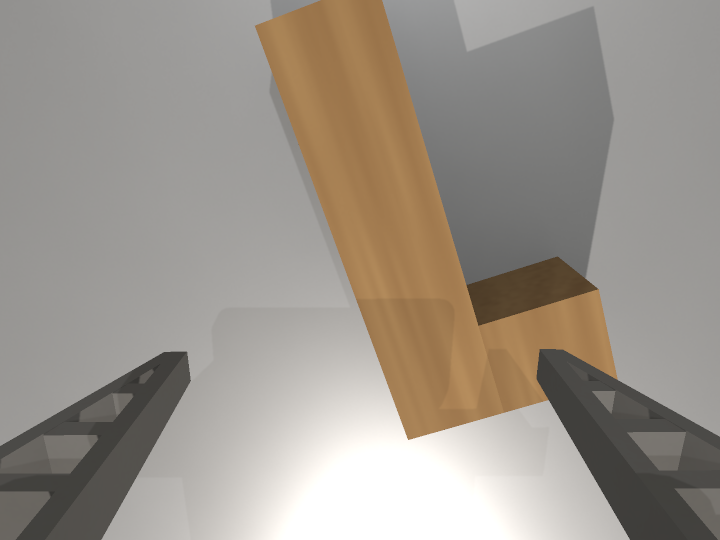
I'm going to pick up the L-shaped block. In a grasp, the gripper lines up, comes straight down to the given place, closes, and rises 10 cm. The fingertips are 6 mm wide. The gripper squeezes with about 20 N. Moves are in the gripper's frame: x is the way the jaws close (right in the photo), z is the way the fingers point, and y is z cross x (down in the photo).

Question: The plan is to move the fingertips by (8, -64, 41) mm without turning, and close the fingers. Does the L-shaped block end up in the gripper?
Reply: Yes.

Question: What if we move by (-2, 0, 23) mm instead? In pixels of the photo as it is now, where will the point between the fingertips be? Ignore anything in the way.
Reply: (354, 316)

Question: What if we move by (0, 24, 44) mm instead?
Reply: (363, 365)

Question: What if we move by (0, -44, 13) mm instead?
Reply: (361, 126)

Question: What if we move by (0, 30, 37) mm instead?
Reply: (363, 394)

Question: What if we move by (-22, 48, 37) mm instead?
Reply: (288, 450)

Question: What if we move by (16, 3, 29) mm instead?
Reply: (427, 318)
